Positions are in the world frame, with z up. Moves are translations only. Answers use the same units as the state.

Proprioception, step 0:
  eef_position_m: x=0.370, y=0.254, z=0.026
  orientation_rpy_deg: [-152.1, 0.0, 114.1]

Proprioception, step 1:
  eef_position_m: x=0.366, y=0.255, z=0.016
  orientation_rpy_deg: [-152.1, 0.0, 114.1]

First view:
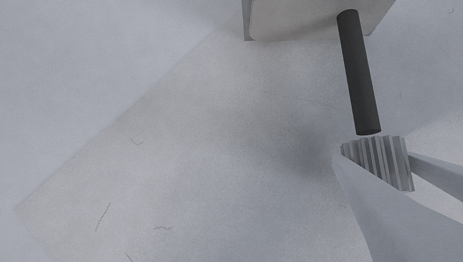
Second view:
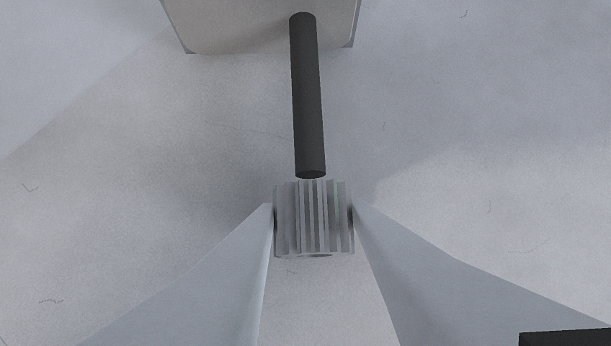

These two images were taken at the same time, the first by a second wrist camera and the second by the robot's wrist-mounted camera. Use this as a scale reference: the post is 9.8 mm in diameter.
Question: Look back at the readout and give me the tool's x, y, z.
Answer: x=0.366, y=0.255, z=0.016
